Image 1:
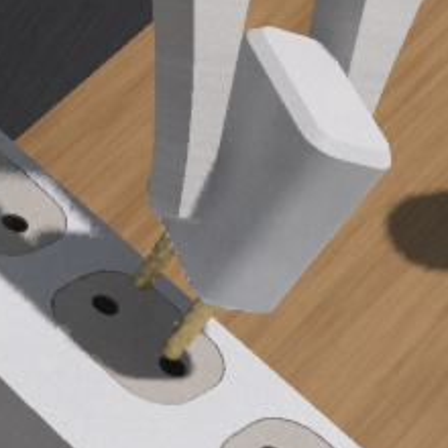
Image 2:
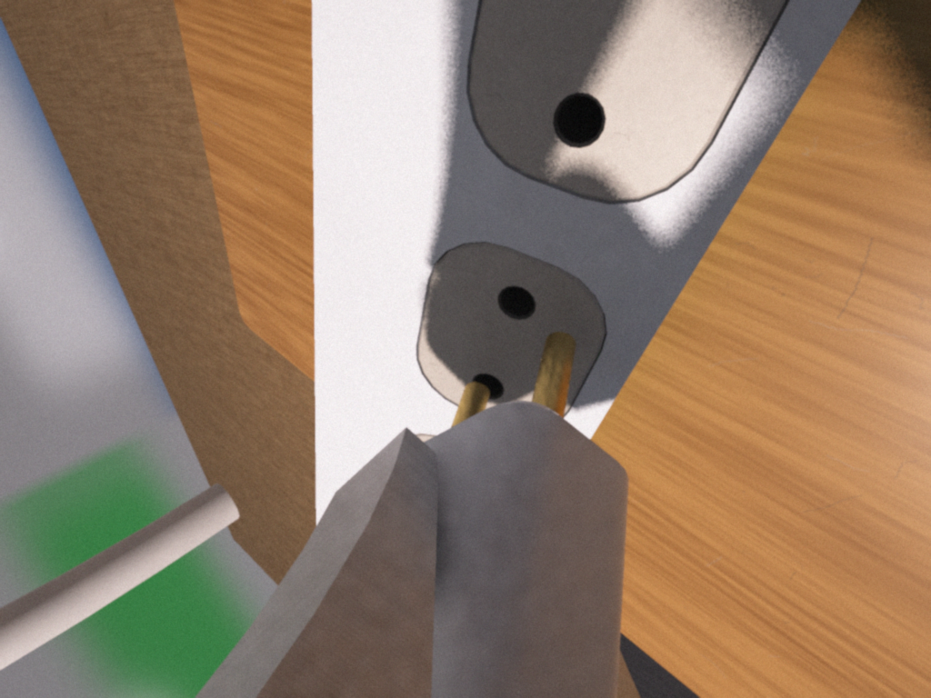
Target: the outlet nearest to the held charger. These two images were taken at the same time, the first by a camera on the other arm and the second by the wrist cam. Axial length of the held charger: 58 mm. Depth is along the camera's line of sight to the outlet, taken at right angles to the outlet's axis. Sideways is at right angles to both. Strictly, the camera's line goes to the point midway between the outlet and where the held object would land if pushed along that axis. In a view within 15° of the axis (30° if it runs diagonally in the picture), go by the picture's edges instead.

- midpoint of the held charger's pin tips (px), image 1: (154,318)
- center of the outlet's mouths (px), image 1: (138,335)
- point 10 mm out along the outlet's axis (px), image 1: (157,299)
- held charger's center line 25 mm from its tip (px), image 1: (222,226)
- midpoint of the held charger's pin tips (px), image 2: (516,366)
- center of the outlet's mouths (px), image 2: (501,348)
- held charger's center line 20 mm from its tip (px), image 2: (486,476)
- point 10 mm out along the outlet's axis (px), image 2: (479,388)
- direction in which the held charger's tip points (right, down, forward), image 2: [0.26, -0.69, 0.67]
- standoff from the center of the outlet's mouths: 2.9 mm
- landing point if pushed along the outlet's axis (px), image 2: (521,355)
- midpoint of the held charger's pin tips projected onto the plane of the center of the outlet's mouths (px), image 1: (148,328)
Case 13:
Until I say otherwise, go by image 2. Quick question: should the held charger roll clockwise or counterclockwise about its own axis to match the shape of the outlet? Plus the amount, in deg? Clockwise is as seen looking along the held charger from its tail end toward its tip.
29° counterclockwise
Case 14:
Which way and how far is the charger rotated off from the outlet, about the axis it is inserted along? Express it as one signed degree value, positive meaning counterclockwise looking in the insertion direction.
-29°
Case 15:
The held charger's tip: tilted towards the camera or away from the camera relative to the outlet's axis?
towards
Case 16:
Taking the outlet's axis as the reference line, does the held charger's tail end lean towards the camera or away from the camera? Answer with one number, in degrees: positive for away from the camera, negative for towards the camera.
4
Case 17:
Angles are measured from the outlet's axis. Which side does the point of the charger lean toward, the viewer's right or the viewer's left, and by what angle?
The viewer's left, 8°
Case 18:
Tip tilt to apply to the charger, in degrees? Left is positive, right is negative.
-8°
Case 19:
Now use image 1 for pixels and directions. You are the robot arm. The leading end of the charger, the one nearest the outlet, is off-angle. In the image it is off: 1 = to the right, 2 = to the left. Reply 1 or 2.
2
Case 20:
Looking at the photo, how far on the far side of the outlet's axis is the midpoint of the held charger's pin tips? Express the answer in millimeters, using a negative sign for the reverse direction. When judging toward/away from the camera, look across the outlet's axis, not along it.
3.3
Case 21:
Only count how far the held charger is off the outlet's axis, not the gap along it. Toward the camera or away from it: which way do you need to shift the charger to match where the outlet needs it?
Toward
